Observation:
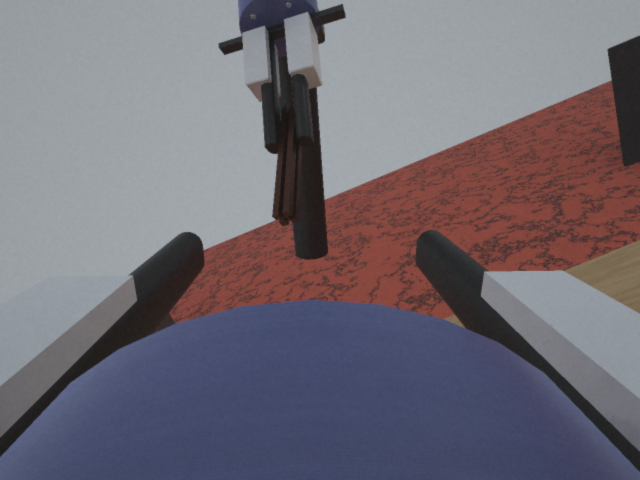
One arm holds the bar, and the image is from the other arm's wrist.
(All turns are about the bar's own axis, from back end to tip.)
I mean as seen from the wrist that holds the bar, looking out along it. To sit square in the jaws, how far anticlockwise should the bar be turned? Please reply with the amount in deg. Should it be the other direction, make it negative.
11
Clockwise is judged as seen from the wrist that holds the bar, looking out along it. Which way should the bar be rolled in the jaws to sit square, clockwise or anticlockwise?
Anticlockwise
